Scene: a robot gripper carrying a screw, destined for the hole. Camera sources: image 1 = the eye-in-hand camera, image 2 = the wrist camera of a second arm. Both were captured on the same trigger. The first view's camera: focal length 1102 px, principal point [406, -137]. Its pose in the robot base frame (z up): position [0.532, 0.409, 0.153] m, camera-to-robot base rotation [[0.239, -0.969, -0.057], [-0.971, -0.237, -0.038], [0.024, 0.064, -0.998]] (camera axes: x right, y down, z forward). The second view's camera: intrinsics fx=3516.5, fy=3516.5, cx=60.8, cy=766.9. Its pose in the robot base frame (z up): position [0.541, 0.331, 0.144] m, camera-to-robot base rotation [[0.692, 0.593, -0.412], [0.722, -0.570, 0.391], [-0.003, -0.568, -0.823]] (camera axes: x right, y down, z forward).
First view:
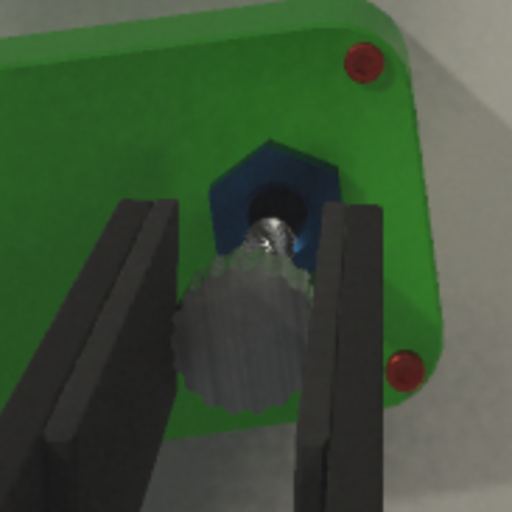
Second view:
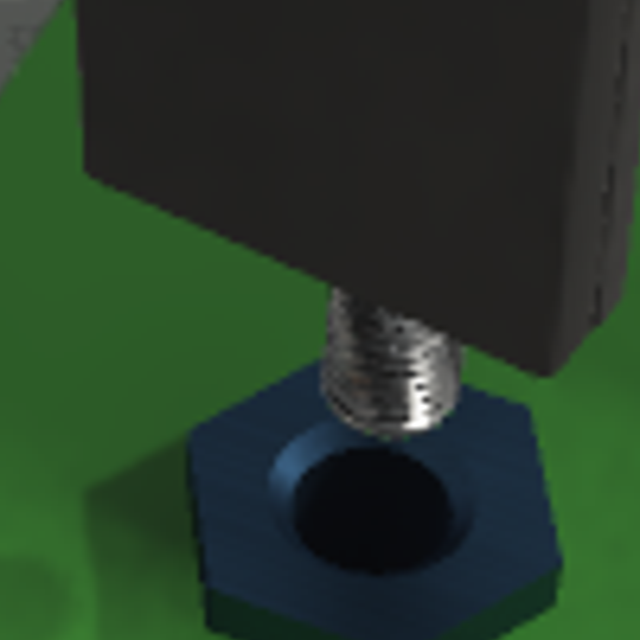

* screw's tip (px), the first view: [269, 242]
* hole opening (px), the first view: [277, 219]
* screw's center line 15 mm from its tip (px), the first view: [254, 302]
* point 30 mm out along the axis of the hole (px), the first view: [247, 342]
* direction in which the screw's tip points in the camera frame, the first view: [-0.02, -0.07, 1.00]
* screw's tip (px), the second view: [389, 388]
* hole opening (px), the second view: [372, 495]
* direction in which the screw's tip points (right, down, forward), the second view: [0.00, 0.57, 0.82]
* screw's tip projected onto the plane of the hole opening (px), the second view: [377, 494]
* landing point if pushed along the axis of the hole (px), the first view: [275, 218]
